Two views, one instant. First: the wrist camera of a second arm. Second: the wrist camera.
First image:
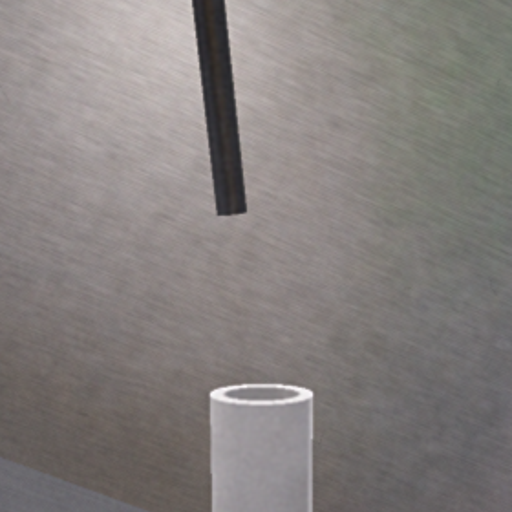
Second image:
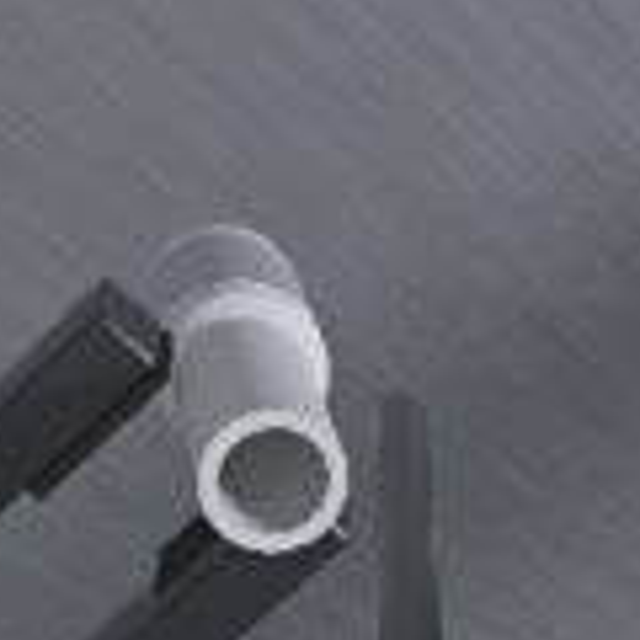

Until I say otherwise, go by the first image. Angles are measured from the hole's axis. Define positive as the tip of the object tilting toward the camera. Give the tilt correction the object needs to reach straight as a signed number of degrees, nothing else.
5
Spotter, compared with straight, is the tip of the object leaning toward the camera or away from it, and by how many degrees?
Away from the camera, 5°
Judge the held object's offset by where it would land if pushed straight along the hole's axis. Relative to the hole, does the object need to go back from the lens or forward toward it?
Forward toward the lens, 16 mm.
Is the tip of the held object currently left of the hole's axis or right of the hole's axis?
Left
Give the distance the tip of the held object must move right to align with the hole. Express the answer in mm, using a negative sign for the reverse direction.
4
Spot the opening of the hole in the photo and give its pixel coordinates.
[261, 393]
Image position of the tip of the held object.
[232, 213]
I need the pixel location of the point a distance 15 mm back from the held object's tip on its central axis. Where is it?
[220, 106]
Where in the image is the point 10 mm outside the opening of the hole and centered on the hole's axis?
[261, 321]
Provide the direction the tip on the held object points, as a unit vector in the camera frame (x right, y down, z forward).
[0.10, 0.93, 0.35]
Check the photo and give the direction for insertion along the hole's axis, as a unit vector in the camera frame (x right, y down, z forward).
[0.00, 0.96, 0.26]
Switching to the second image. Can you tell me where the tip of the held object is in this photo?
[400, 417]
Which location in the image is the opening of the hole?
[273, 481]
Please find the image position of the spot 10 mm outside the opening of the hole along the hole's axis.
[284, 517]
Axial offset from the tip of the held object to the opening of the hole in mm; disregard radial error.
24 mm
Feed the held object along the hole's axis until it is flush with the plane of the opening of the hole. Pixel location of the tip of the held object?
[362, 337]
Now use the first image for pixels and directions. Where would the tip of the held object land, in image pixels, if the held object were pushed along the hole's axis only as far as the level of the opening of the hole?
[234, 374]
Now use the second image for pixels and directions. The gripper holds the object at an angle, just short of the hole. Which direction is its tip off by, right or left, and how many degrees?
Right, 7 degrees
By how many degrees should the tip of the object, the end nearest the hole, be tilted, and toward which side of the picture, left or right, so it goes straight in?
7° to the left
